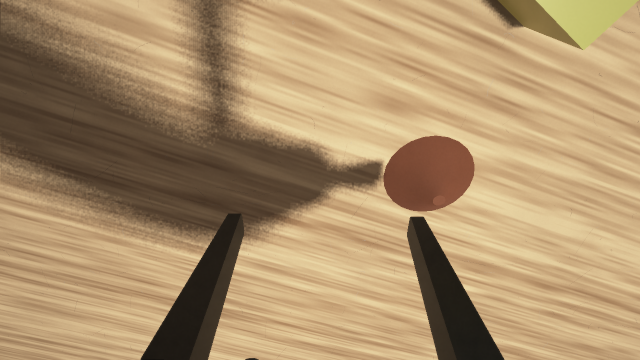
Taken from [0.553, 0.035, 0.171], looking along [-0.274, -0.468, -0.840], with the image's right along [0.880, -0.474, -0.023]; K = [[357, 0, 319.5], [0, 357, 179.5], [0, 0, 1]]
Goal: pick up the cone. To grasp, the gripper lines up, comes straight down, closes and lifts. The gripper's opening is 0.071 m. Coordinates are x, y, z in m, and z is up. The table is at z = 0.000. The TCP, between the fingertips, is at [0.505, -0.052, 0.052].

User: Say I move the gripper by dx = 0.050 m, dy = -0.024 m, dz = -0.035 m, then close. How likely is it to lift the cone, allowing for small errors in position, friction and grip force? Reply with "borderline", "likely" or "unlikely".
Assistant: unlikely

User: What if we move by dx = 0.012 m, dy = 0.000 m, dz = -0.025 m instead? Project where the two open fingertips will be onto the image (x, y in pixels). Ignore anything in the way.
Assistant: [275, 180] and [423, 182]

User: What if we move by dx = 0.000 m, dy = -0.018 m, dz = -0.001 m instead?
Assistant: [266, 247] and [421, 250]

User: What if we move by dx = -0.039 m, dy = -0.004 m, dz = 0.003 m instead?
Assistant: [177, 263] and [331, 266]
